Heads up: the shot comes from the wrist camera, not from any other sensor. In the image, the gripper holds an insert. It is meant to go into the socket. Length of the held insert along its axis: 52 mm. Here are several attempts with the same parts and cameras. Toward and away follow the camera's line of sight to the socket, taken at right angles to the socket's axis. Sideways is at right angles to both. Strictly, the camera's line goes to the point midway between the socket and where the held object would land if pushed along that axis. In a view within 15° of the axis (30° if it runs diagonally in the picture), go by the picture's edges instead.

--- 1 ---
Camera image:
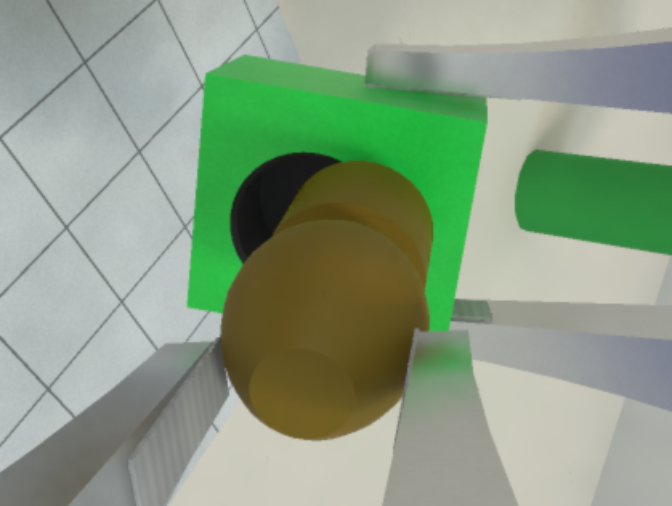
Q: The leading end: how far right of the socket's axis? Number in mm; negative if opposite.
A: 8
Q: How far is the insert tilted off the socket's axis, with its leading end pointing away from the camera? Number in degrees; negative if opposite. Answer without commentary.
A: -4
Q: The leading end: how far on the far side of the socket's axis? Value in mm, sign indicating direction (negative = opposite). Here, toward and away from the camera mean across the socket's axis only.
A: -6

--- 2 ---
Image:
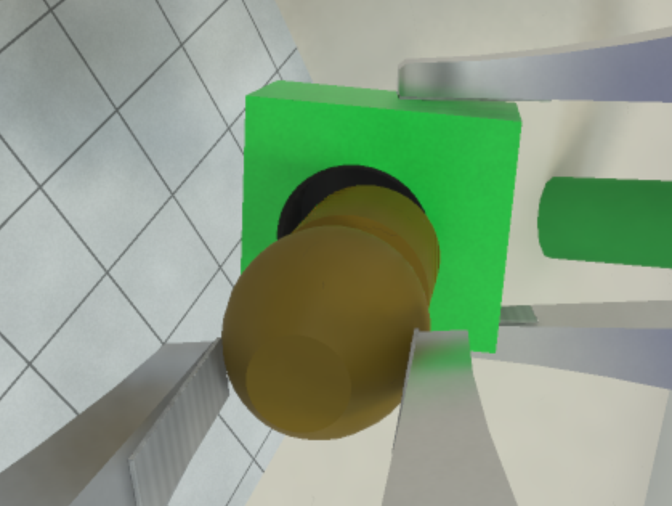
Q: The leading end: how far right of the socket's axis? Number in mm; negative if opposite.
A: 4
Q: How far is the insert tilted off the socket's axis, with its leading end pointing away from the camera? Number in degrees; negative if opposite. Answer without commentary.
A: -1
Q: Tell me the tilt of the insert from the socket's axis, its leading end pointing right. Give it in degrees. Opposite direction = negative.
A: 2

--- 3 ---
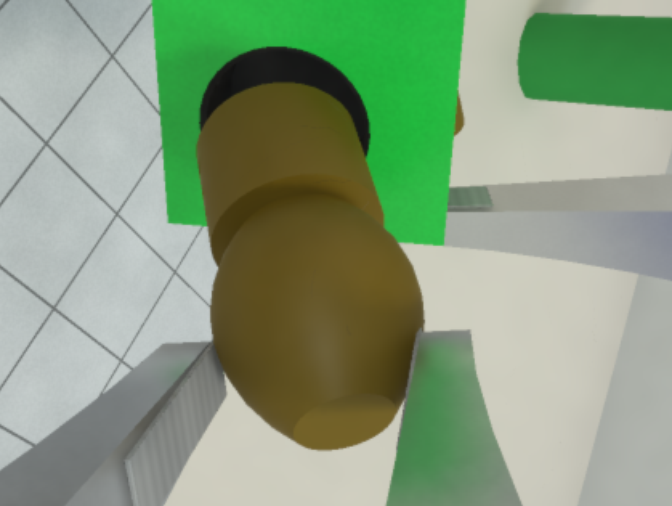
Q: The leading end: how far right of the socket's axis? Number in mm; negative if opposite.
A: 0
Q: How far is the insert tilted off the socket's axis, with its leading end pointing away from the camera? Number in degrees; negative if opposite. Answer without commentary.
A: -10
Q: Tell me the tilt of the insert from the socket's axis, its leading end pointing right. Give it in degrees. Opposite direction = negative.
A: -27
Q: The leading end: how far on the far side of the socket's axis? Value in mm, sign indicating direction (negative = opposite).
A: 0
